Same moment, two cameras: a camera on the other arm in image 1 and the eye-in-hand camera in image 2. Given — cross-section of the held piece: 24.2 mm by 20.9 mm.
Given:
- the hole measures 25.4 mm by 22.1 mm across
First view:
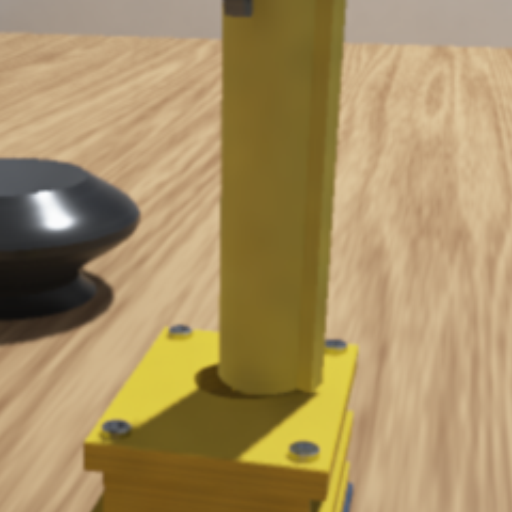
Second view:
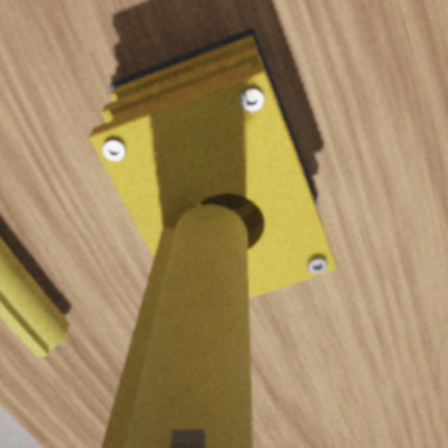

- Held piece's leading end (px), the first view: [263, 376]
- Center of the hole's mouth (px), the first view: [241, 379]
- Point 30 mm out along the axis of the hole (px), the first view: [245, 255]
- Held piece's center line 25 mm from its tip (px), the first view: [266, 277]
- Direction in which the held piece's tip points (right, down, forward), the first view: [0.02, 0.88, 0.48]
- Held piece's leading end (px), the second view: [210, 235]
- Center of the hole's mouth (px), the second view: [226, 225]
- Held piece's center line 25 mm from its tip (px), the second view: [206, 283]
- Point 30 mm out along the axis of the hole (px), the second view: [230, 294]
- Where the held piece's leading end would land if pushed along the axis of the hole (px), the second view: [210, 232]
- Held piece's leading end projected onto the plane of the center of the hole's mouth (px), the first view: [263, 381]
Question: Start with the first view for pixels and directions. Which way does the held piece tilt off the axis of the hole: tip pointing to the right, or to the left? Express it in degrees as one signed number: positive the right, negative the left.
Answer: 1
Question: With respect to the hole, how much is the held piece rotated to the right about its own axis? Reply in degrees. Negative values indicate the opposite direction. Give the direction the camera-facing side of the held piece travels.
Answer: -21
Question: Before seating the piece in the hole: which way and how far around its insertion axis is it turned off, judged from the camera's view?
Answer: clockwise 21°
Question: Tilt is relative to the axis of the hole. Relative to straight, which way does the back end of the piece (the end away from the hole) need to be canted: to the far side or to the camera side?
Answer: Far side
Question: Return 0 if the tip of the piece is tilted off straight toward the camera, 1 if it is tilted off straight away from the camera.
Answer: 1
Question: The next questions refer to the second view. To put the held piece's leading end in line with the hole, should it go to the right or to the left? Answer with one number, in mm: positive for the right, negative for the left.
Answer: 4.7
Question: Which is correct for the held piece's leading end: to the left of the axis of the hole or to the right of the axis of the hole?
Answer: Left
